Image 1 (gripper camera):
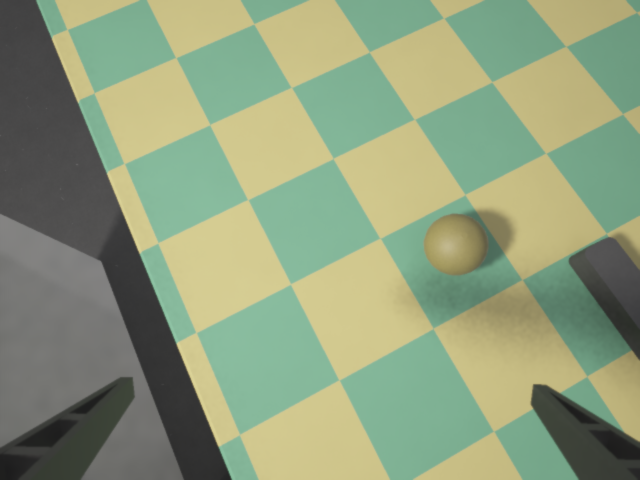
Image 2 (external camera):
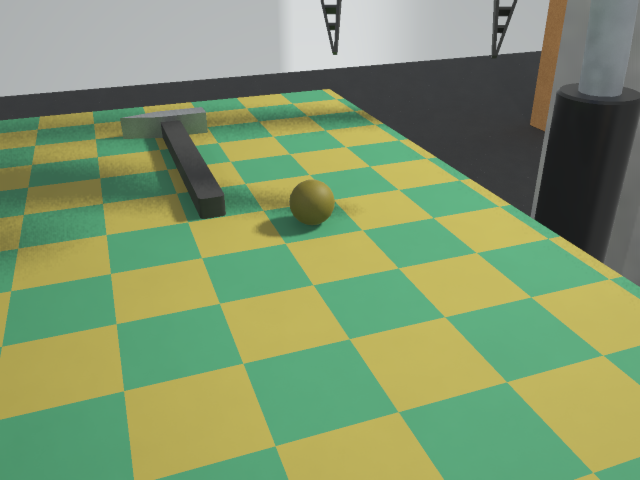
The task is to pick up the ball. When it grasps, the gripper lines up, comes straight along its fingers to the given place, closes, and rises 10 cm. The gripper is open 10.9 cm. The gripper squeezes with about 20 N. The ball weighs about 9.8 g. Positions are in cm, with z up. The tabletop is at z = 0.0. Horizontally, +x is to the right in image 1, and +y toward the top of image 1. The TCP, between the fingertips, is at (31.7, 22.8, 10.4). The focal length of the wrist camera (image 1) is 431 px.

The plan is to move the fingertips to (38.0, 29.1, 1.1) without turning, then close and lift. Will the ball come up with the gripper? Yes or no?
Yes

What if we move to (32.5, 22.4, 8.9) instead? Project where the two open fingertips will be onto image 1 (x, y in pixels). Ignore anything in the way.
(178, 399) and (538, 405)

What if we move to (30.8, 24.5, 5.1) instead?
(174, 336) and (443, 340)

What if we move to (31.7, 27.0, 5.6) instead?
(197, 274) and (464, 277)

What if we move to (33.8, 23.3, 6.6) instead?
(237, 368) and (541, 373)
